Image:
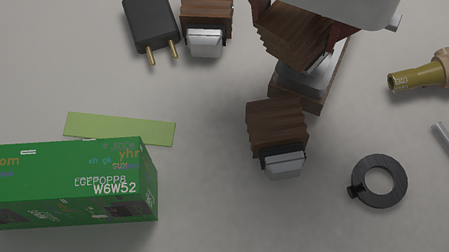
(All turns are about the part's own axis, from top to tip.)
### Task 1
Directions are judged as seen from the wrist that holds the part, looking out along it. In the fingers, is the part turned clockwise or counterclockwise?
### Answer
Clockwise

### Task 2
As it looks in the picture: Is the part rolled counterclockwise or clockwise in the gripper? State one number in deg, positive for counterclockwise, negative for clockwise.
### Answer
-20.8
